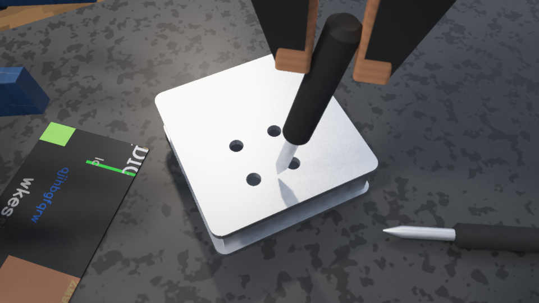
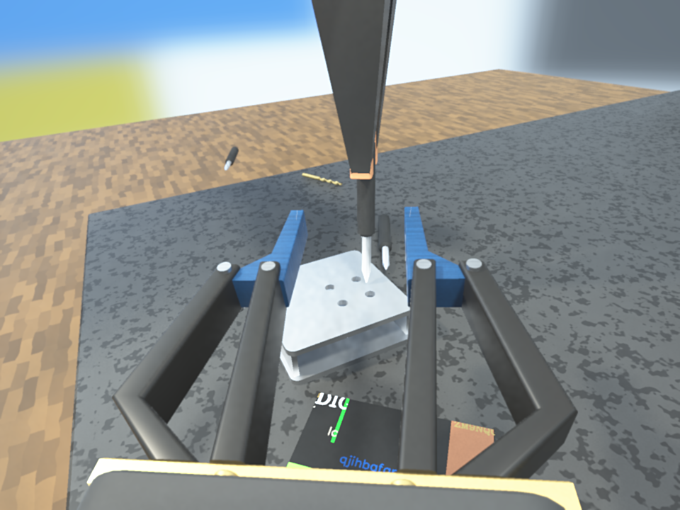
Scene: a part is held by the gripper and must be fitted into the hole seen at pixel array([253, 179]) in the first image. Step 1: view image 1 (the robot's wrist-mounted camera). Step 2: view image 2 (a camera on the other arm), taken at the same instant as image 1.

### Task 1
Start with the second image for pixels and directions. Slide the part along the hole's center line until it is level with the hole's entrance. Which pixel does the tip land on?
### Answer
[366, 284]
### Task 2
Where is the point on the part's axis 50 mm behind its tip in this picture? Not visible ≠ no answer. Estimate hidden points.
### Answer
[366, 201]
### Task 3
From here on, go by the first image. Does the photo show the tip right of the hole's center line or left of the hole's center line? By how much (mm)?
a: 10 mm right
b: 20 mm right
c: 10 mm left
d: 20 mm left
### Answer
a
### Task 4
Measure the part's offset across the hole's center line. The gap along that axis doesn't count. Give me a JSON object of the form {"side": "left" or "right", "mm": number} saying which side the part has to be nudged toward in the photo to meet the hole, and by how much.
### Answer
{"side": "left", "mm": 10}
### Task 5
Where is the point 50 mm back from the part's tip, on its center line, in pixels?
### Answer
[310, 102]
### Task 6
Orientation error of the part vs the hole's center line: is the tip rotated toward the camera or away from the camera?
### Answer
Away
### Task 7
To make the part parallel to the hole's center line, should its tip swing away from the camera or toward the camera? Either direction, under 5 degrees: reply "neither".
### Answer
neither
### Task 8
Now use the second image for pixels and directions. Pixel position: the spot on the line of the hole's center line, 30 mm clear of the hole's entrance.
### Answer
[369, 250]
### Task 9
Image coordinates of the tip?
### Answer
[366, 282]
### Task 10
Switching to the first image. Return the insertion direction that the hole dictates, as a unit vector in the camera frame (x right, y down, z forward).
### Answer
[0.00, 0.53, 0.85]
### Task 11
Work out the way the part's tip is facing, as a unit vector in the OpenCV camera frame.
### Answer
[-0.19, 0.49, 0.85]
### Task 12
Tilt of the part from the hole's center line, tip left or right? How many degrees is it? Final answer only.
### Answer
Left, 11 degrees
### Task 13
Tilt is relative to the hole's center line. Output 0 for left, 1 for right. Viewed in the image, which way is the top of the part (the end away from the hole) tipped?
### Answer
1
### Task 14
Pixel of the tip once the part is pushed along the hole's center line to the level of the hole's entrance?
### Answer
[277, 175]
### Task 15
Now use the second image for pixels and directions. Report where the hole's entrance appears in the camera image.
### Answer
[370, 294]
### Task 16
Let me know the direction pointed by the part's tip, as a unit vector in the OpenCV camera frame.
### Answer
[0.03, 0.94, 0.34]
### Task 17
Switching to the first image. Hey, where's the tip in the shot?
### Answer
[277, 173]
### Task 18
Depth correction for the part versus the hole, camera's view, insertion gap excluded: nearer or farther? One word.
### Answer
nearer
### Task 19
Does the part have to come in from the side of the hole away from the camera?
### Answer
Yes
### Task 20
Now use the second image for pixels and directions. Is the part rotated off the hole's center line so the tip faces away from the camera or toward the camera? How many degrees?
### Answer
Toward, 11 degrees
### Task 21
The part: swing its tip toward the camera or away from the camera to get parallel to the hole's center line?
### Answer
Away
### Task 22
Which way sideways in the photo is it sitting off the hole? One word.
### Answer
left
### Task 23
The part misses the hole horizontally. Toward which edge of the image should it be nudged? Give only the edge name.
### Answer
right
